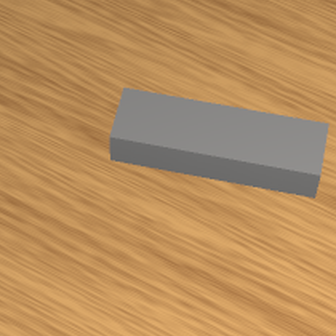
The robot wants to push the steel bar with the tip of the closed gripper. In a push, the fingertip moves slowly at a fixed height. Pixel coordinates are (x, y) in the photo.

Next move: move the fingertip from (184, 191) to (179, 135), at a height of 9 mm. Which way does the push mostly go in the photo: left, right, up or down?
up

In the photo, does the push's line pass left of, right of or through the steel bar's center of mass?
Left of it

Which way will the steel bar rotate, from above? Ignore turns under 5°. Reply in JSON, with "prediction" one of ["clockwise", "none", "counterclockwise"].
{"prediction": "clockwise"}
